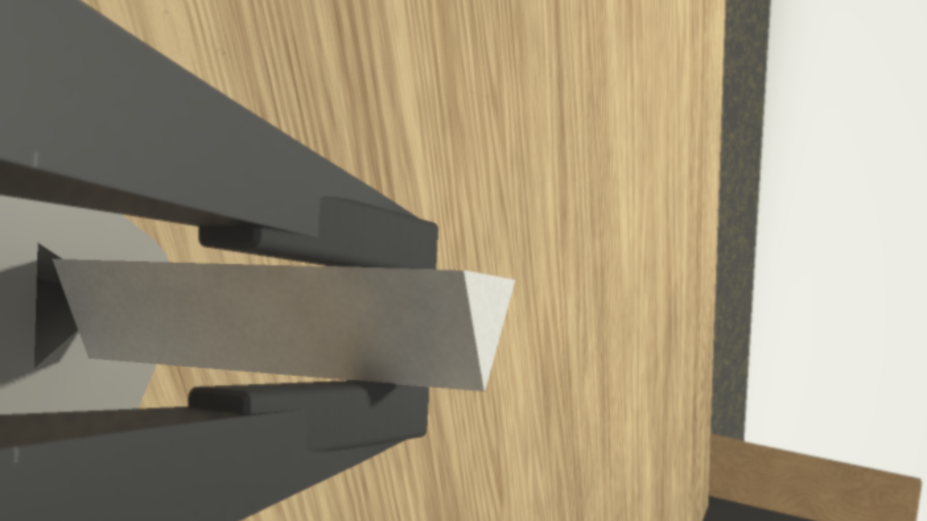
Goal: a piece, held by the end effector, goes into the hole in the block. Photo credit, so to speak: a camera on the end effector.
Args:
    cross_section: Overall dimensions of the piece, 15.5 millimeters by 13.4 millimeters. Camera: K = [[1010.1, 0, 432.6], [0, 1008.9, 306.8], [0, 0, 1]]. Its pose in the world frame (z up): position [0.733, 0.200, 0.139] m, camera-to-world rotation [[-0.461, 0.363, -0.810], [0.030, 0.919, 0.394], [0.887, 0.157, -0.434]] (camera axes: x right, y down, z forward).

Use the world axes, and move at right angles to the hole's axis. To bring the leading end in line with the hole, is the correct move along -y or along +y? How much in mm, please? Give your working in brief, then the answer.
Move down in the image ≈ 1.8 mm, along [0.50, 0.87, 0.00]
Move farther from the camera ≈ -2.6 mm, along [-0.87, 0.50, 0.00]
y: 1.8 × 0.87 + -2.6 × 0.5 = 0.3 mm
So: +y, 0.3 mm
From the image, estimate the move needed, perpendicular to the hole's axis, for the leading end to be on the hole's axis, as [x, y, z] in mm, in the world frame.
[3.1, 0.2, 0.0]
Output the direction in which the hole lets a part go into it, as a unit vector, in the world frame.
[0.00, 0.00, -1.00]
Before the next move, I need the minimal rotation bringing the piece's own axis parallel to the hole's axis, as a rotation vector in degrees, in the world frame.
[-6, 3, 0]
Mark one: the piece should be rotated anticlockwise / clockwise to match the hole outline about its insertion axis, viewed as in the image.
clockwise
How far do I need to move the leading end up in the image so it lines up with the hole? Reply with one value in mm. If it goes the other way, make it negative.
-1.8
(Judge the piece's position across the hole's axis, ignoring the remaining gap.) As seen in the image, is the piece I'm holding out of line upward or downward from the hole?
upward
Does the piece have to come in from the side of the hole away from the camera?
Yes
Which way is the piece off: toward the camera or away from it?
Away from the camera, 2.6 mm.
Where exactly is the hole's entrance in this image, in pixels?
(64, 302)
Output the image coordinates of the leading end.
(92, 295)
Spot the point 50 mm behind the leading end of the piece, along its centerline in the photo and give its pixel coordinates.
(408, 310)
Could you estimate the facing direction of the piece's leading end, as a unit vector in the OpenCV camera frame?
[-0.90, -0.04, 0.43]
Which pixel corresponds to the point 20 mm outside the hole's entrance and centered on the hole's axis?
(176, 325)
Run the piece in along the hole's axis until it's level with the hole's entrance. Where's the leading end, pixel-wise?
(81, 292)
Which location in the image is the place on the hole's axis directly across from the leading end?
(76, 304)
